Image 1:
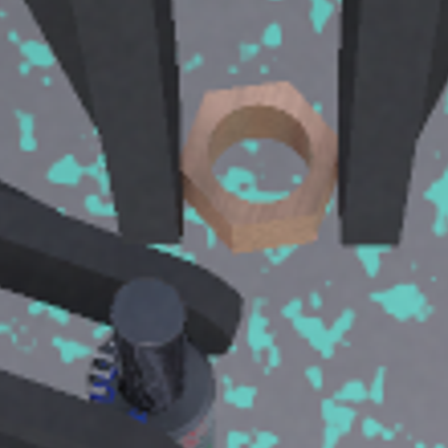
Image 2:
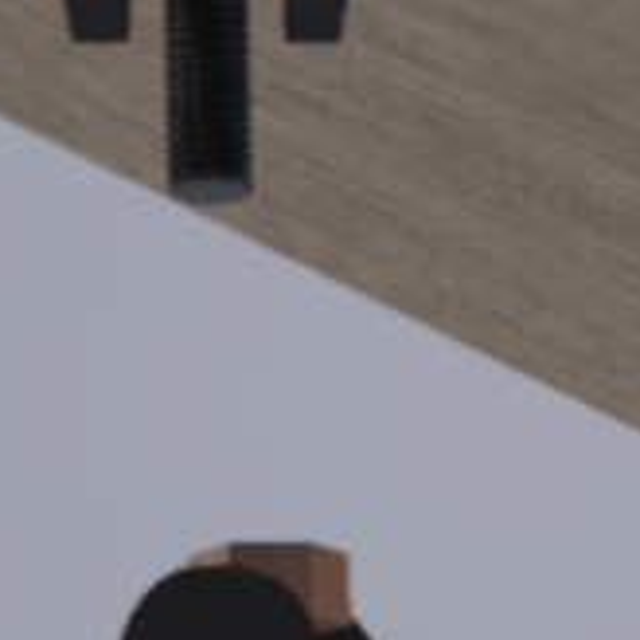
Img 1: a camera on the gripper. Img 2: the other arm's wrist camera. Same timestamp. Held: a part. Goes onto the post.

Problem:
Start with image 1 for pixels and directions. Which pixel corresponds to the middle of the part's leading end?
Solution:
(260, 184)
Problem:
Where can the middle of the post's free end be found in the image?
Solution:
(148, 311)
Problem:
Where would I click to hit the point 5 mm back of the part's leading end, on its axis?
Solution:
(260, 153)
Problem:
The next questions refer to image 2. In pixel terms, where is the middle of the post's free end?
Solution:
(210, 193)
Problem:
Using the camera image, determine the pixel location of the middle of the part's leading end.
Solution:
(268, 553)
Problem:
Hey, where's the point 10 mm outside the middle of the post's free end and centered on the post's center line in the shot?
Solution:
(213, 339)
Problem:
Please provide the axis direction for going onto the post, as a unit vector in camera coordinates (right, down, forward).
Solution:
[-0.05, -0.98, 0.20]
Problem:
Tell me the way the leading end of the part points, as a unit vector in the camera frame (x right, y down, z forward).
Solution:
[-0.04, -0.97, 0.23]
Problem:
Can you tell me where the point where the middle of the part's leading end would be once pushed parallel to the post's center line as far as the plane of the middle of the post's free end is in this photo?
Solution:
(259, 223)
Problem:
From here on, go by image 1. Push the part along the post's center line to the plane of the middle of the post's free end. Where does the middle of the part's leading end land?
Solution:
(251, 305)
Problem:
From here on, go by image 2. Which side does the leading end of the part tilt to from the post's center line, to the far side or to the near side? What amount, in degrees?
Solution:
far side, 2°
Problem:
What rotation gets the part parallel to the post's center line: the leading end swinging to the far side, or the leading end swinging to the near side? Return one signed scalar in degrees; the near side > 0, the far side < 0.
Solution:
2
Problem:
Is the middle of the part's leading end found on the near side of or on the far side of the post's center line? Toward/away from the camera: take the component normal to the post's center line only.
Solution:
far side
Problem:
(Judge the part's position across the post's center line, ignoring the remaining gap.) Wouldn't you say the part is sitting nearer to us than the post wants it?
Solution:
No
